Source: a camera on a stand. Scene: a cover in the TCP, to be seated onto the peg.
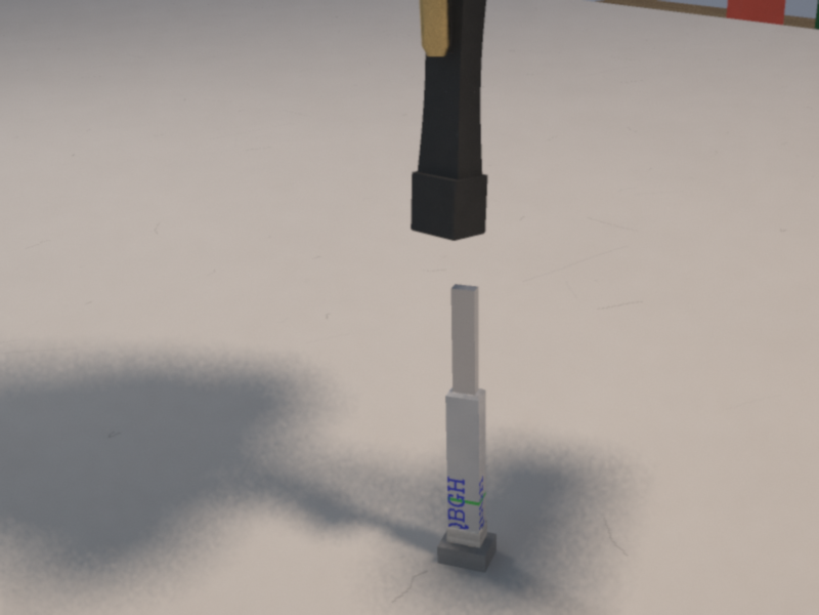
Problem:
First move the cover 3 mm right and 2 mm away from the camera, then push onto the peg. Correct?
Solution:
No. Tilt the cover's tail end 2.6 degrees left and 5.1 degrees towards the camera, pivoting on its leading end. Twist it 23.8 degrees counterclockwise, as seen from its tail end. Then make that move, and slide it straight on.
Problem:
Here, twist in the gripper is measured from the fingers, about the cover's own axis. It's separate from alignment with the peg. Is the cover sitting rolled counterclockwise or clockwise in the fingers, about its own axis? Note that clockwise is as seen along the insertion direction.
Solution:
clockwise
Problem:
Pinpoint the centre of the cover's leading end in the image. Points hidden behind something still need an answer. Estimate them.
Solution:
(447, 232)
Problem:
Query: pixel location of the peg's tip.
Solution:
(464, 287)
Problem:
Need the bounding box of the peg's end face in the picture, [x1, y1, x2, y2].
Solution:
[450, 283, 478, 291]
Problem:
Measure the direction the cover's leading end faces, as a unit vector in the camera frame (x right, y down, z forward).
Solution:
[-0.02, 0.95, 0.30]
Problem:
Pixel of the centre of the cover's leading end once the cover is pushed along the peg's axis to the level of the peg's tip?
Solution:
(448, 291)
